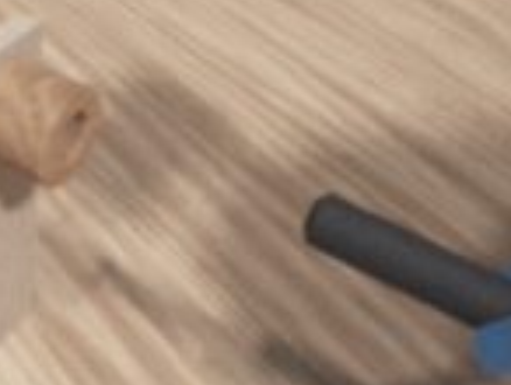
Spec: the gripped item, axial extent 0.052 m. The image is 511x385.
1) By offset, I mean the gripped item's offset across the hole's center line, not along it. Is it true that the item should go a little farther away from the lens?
No
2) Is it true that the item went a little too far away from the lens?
Yes
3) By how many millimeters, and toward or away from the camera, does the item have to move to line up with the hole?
2.9 mm toward the camera.
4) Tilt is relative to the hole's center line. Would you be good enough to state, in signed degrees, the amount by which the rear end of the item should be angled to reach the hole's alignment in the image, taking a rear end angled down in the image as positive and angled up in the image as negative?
-3°
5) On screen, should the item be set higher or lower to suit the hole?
lower
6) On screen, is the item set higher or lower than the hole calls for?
higher
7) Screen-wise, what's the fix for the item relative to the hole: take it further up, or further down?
Take it further down on the screen.
